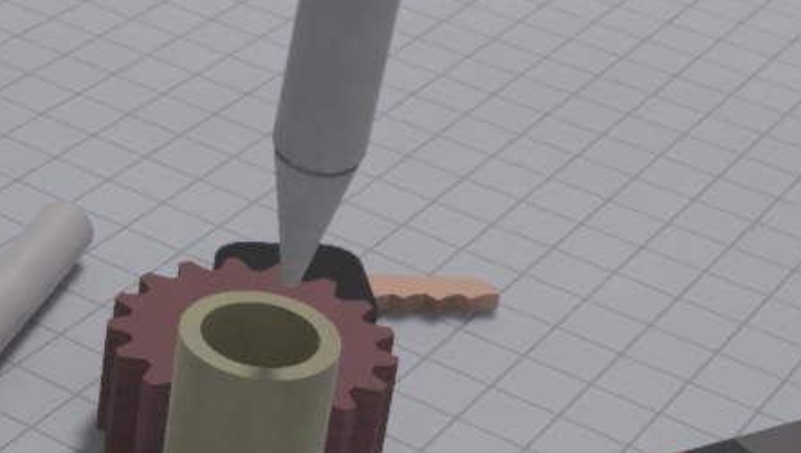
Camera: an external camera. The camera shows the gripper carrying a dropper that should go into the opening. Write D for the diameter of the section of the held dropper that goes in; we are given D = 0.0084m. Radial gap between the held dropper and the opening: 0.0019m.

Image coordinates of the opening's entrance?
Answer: x=260, y=334
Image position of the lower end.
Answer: x=290, y=282
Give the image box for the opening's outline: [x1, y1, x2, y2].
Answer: [200, 302, 320, 368]
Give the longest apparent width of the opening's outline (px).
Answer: 121
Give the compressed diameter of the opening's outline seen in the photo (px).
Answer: 64
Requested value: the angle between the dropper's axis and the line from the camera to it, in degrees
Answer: 53
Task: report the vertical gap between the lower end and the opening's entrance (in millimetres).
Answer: 7.2
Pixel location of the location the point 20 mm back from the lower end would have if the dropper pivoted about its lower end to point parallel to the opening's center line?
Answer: x=317, y=102
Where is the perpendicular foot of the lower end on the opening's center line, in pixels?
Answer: x=269, y=273
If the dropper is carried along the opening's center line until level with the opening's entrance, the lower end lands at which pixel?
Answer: x=280, y=343
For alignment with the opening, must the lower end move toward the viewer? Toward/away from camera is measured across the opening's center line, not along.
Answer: no
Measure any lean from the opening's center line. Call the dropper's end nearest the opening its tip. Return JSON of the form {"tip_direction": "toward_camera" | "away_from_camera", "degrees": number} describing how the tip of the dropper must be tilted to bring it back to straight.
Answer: {"tip_direction": "toward_camera", "degrees": 6}
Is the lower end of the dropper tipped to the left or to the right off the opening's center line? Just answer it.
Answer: left
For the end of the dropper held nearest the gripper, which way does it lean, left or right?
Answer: right
